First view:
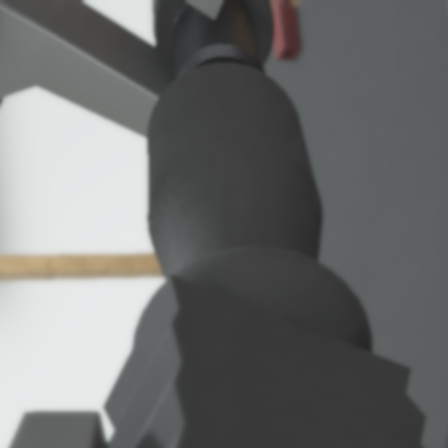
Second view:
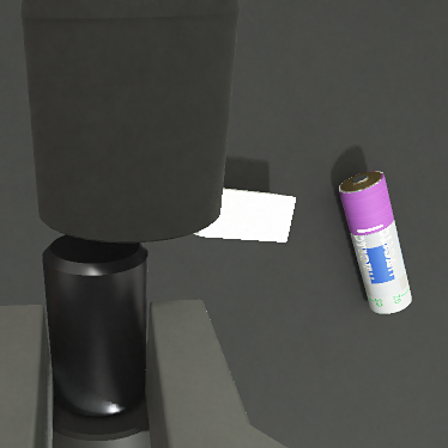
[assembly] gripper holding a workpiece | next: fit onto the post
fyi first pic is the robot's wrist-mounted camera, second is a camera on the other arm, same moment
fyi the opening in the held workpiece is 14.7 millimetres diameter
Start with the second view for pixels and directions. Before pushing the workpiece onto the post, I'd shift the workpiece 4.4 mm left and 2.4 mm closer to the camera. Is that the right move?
Yes. It's already straight, so go ahead.
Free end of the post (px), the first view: [223, 97]
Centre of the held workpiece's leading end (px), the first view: [225, 143]
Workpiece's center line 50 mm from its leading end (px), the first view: [254, 367]
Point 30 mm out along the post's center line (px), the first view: [238, 208]
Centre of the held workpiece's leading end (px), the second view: [129, 210]
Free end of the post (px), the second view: [94, 245]
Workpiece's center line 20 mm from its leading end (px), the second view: [129, 30]
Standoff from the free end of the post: 3.7 mm
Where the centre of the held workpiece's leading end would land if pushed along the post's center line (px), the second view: [129, 238]
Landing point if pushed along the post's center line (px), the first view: [223, 131]

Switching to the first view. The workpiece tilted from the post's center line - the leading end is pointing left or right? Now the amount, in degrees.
0°
